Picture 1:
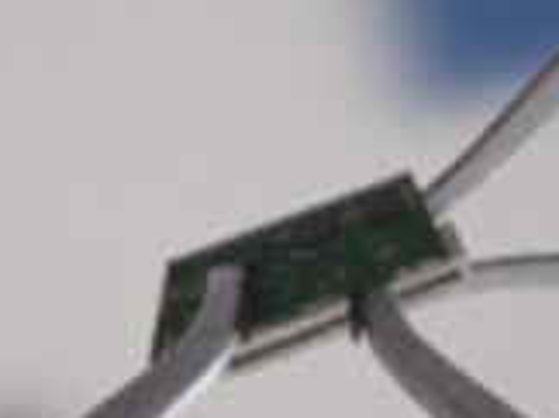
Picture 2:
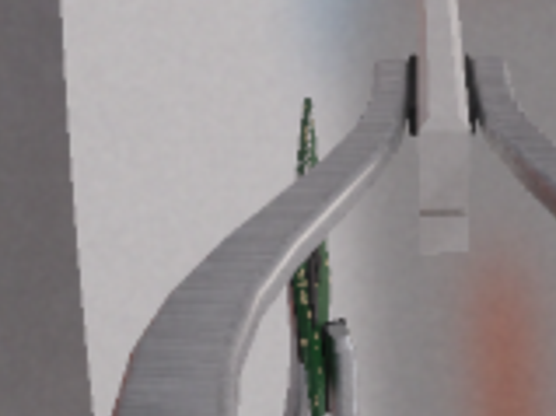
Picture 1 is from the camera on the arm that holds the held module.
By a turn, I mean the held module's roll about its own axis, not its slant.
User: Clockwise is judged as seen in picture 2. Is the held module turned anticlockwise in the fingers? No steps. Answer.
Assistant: No
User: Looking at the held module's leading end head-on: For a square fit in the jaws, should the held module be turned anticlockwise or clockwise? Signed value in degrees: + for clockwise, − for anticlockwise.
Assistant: -21
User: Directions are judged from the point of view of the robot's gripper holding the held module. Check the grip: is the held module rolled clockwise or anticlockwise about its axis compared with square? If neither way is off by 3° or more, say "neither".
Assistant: Anticlockwise
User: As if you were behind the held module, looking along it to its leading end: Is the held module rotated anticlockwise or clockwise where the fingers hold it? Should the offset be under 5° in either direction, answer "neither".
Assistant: Anticlockwise
